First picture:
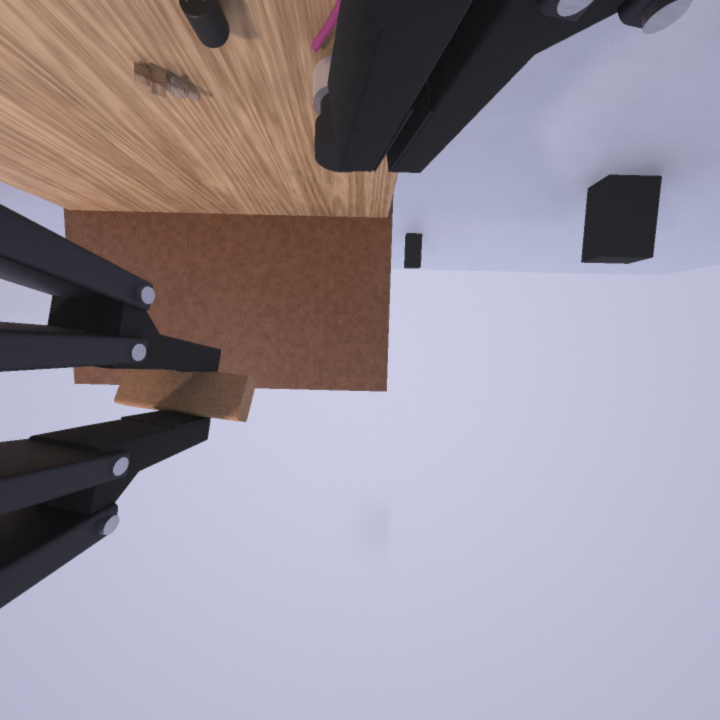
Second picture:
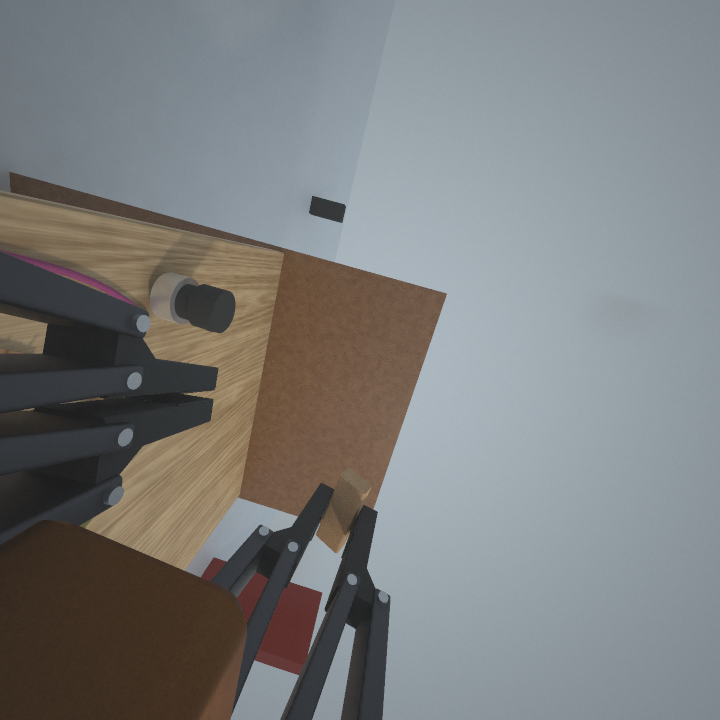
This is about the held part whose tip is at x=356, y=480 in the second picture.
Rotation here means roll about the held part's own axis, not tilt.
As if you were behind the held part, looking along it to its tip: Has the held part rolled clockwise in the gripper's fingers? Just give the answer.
No
